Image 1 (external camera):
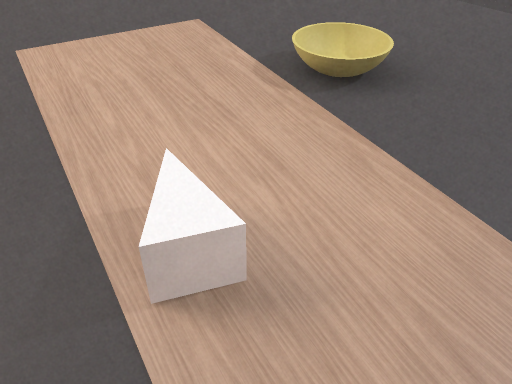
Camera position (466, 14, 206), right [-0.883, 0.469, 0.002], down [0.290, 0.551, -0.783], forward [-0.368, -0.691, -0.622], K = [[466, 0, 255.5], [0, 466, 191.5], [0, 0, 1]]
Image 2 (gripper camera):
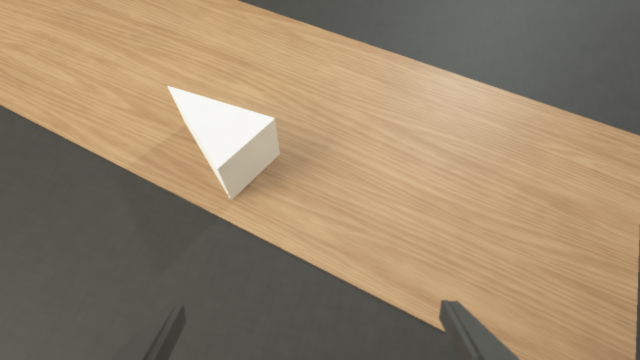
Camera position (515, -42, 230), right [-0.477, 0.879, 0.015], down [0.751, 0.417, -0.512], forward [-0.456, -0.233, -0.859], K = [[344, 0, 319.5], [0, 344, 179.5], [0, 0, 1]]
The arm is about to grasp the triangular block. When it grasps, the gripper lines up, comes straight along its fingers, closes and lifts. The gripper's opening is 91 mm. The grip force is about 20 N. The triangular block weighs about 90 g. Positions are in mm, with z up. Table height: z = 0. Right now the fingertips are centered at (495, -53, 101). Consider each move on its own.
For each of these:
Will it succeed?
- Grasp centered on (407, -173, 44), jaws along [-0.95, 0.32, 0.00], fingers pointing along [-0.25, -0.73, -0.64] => No
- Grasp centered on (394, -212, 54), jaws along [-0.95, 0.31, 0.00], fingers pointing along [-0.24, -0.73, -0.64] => No
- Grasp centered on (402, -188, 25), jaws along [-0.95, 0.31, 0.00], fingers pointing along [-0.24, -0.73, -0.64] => Yes
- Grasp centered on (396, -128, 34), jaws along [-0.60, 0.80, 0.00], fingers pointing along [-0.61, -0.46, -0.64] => No
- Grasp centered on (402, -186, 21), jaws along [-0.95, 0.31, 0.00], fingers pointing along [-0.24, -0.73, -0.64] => Yes
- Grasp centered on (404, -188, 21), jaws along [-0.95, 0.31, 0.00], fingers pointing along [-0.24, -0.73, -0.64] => Yes
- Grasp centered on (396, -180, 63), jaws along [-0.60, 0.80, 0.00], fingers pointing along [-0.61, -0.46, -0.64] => No
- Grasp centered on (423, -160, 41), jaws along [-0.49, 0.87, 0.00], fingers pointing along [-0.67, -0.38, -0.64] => No
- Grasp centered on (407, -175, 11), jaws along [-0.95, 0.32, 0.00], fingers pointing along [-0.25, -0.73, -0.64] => Yes
